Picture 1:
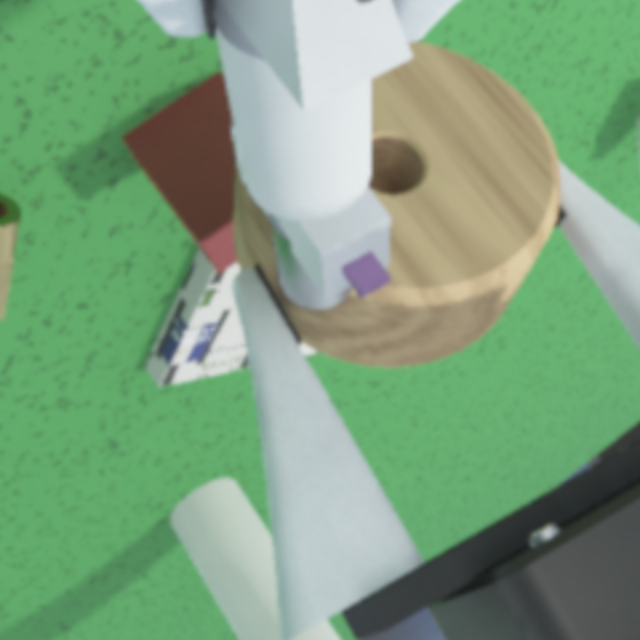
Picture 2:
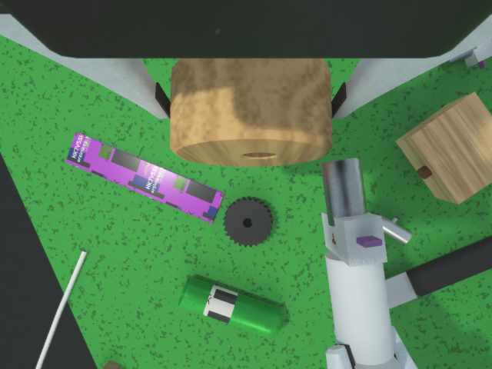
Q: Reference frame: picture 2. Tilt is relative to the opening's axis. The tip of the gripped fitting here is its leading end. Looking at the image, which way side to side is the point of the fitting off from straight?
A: Left
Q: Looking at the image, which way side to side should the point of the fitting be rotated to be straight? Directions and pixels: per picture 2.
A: Right
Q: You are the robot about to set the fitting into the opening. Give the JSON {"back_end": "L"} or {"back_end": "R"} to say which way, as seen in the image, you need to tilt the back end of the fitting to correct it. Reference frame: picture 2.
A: {"back_end": "L"}
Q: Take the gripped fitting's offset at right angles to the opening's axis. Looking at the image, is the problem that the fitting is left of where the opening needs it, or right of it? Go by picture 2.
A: It's right of it.
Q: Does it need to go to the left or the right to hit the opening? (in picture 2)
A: left
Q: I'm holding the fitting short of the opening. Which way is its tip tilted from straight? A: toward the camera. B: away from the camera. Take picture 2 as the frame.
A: A
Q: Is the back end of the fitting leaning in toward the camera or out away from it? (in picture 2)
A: away
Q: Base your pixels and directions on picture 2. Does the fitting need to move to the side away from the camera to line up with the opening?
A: Yes
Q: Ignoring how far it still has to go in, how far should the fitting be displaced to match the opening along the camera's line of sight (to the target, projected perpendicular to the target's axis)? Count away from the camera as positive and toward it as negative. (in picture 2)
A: +12.9 mm
